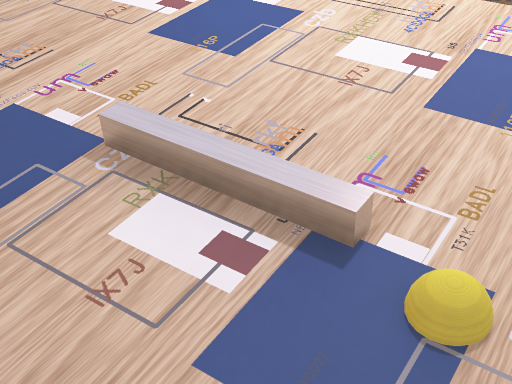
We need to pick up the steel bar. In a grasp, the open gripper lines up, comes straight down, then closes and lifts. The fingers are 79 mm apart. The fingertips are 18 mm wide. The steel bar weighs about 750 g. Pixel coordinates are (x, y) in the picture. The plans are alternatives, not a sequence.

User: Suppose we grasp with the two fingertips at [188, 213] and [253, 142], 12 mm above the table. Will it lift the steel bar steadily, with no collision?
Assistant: Yes

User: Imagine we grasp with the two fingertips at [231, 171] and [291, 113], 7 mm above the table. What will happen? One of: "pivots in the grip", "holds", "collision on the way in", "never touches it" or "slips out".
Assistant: collision on the way in

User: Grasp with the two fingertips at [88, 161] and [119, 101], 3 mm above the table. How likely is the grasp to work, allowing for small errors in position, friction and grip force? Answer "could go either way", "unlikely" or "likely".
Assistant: unlikely

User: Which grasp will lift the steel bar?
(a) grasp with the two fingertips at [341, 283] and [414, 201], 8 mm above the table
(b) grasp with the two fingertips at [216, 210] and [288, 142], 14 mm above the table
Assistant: (b)

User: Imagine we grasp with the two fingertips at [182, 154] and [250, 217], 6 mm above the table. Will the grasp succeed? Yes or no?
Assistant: No

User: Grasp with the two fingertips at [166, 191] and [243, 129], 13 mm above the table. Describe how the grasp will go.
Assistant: It's held firmly, and lifts cleanly.
